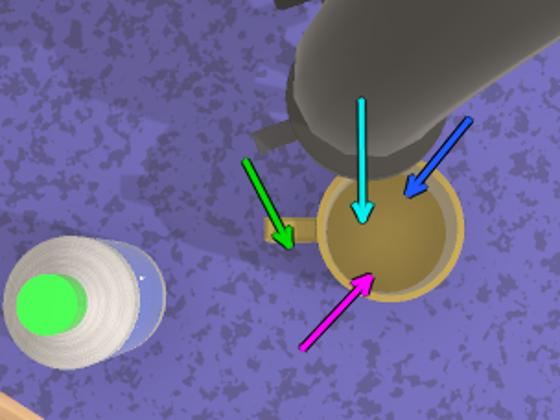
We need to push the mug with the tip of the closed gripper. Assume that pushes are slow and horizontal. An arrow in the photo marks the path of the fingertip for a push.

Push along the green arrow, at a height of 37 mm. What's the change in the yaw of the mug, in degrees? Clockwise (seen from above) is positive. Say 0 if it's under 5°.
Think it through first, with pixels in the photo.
The push goes from (245, 161) to (289, 245).
In the photo, it goes mostly down.
The center of mass is at (376, 230).
The push's line passes left of the center of mass.
Pushing down, left of the center of mass, turns it counterclockwise.
Answer: -21
